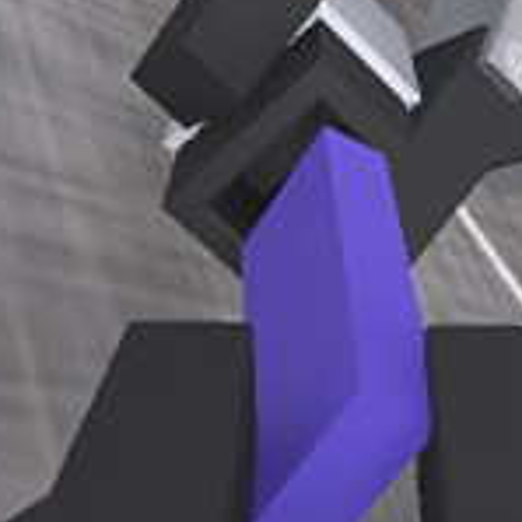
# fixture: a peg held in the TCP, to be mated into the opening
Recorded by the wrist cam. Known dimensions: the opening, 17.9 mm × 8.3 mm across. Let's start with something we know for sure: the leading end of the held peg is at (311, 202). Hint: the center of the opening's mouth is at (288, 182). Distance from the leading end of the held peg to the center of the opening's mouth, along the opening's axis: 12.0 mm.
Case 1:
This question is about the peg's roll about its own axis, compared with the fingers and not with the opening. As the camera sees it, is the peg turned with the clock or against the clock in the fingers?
with
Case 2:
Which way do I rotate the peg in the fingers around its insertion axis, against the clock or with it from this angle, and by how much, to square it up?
Against the clock, 31°
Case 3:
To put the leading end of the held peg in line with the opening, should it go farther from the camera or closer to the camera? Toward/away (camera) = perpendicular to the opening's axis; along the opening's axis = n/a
Farther
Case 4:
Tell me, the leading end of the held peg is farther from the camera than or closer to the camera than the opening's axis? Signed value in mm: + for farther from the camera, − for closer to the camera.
-3.0
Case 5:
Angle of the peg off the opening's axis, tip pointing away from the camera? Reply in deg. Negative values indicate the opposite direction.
-9
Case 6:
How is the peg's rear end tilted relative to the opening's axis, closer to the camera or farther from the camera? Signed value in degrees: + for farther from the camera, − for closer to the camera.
+9
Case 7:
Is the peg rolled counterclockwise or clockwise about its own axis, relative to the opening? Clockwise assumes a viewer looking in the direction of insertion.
Counterclockwise
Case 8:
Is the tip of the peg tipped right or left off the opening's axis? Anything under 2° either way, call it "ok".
Left
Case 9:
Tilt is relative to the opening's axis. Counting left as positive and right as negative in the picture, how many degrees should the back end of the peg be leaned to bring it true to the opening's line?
4°
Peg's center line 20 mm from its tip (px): (325, 327)
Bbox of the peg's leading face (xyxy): [241, 125, 384, 273]
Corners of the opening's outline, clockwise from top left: (206, 208), (319, 104), (371, 155), (258, 255)
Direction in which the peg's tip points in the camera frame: [-0.04, -0.50, 0.86]
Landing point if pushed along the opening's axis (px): (311, 158)
